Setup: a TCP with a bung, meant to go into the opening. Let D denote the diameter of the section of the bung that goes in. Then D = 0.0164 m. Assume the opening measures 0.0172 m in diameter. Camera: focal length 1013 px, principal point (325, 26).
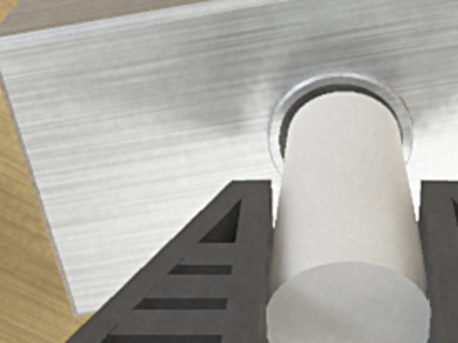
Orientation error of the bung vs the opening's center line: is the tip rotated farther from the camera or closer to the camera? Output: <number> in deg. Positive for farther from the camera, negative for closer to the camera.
-11
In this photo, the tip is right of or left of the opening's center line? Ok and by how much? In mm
right, 0.4 mm
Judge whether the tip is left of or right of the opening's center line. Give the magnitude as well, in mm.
right, 0.4 mm
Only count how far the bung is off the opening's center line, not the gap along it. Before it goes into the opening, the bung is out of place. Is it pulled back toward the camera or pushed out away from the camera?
Pulled back
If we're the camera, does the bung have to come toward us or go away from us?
away from us
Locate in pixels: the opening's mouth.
(340, 141)
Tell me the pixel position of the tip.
(343, 137)
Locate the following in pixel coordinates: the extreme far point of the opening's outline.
(342, 195)
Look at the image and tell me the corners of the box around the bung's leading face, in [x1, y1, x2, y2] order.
[288, 92, 399, 181]
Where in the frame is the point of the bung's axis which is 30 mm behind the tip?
(347, 311)
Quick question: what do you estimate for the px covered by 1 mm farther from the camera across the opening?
6.5
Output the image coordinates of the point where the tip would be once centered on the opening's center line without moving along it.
(341, 162)
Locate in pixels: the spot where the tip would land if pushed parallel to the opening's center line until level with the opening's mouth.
(343, 117)
